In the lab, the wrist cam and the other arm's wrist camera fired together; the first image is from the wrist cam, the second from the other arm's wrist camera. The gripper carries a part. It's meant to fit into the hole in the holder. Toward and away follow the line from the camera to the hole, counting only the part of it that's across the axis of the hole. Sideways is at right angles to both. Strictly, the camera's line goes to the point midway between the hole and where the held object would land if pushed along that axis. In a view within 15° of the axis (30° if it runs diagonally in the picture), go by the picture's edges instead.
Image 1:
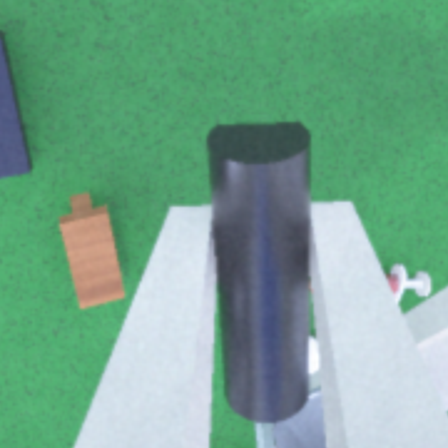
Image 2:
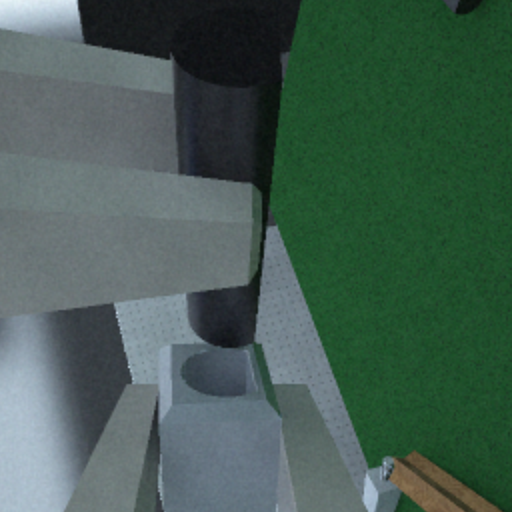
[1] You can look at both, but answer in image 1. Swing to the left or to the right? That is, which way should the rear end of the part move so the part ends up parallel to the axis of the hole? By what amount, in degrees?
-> Left, 24°
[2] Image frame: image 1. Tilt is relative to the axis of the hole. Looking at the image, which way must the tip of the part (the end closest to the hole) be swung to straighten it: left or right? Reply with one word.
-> right
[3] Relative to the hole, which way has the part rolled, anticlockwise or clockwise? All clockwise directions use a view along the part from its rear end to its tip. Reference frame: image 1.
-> Clockwise
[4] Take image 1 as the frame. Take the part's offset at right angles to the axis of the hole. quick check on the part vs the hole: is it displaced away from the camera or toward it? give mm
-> away from the camera, 2.3 mm
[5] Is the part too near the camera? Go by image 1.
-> No
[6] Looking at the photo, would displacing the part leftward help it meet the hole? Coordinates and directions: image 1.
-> No
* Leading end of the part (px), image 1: (267, 387)
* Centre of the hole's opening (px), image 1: (312, 417)
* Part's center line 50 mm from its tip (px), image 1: (258, 150)
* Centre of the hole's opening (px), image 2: (225, 370)
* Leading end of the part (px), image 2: (229, 312)
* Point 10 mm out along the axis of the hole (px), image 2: (225, 324)
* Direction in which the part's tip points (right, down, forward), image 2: [0.00, 0.55, 0.84]
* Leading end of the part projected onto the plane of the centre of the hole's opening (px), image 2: (229, 359)
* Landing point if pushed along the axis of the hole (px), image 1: (293, 421)
